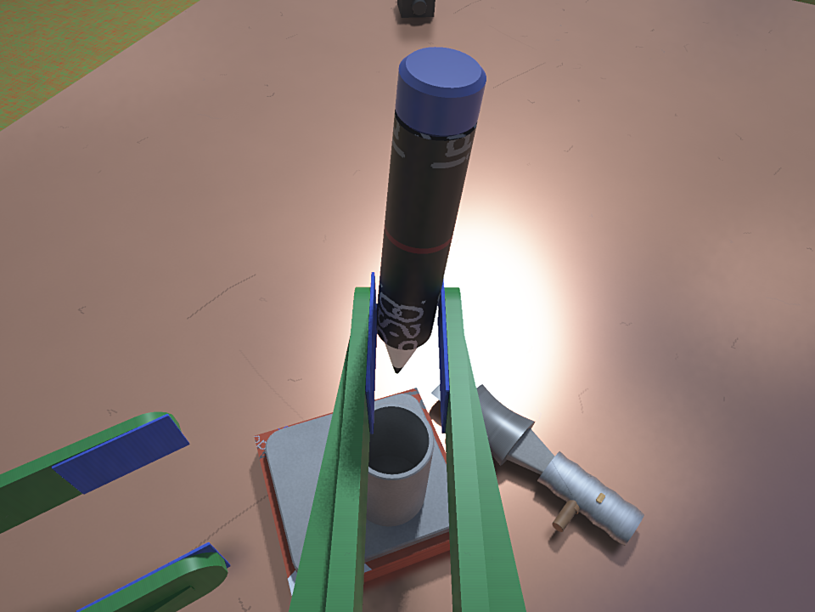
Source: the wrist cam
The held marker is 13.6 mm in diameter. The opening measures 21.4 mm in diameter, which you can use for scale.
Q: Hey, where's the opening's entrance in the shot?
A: (392, 439)

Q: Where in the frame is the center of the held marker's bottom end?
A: (397, 371)

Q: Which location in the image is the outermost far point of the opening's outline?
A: (393, 406)

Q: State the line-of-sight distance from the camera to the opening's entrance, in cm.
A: 17.8 cm

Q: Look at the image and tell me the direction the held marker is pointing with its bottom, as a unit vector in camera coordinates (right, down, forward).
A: [-0.10, 0.63, 0.77]

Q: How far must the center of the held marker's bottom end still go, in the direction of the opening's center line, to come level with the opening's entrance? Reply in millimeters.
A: 25.3 mm

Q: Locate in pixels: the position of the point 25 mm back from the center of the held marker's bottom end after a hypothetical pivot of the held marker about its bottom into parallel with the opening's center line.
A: (400, 312)

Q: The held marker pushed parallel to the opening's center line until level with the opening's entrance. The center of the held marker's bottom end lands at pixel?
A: (394, 418)

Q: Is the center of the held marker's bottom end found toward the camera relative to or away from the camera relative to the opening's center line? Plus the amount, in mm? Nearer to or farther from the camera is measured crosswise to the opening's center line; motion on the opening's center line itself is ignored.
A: 6.5 mm away

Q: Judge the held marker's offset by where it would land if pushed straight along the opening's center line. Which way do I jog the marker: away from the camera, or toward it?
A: toward
